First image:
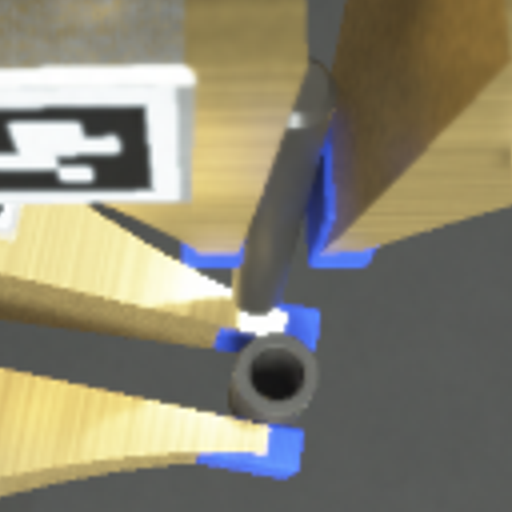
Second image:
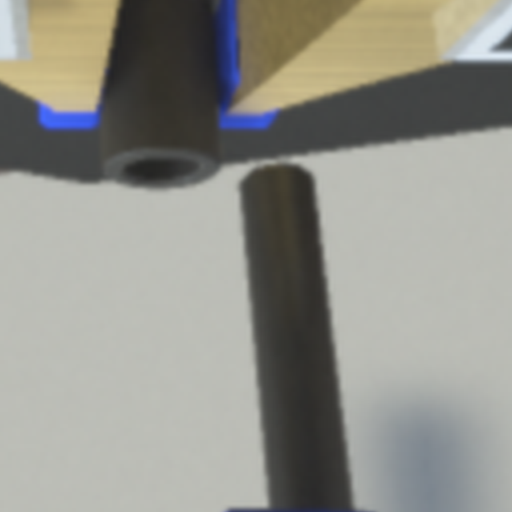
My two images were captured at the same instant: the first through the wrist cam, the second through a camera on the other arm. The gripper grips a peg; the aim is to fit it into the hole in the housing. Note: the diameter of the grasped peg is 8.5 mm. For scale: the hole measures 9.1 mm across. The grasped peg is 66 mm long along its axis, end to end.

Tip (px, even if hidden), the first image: (256, 295)
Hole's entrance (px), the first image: (276, 372)
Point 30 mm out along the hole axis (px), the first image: (296, 327)
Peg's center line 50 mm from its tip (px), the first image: (282, 160)
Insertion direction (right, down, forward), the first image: [0.05, 0.25, 0.97]
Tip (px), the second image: (275, 172)
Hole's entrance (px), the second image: (161, 171)
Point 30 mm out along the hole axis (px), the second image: (168, 426)
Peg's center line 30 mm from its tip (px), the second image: (304, 443)
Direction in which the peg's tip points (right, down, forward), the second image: [-0.01, -0.94, 0.34]
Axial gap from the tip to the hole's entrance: 2.0 mm
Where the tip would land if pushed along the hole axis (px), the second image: (274, 156)
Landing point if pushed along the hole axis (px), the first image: (255, 298)
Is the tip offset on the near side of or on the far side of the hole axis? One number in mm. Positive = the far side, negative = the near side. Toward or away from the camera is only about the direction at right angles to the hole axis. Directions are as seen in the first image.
11.5
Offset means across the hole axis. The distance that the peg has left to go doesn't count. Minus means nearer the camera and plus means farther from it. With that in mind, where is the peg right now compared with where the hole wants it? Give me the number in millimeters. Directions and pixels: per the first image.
+11.5 mm
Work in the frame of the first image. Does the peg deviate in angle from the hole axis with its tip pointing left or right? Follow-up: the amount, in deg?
Right, 1°
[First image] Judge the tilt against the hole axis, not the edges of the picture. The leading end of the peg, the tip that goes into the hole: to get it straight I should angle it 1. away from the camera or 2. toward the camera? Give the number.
1
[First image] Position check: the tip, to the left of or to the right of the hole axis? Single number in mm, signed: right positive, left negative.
-7.3
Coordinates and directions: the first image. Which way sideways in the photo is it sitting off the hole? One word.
left
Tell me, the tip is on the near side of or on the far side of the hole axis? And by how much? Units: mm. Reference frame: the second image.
Near side, 3.3 mm
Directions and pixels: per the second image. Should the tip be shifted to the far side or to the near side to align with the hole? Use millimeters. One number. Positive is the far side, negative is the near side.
3.3
